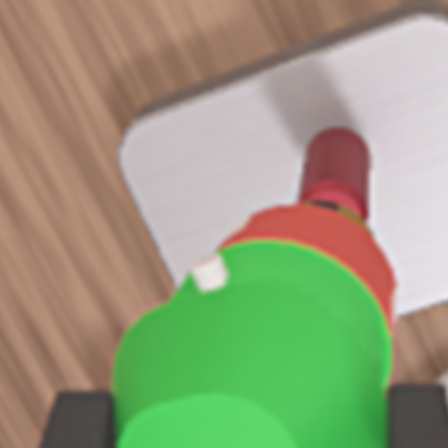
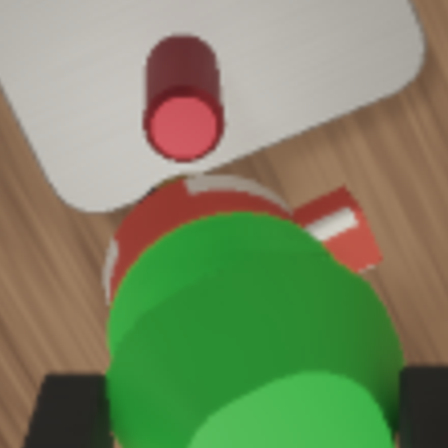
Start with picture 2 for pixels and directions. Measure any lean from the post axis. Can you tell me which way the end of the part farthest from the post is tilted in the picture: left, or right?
Right
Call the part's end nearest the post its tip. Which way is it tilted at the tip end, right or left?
left
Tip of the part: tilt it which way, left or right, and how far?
9° to the right
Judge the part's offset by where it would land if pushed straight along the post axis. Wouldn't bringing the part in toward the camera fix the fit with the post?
Yes
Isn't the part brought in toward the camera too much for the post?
No
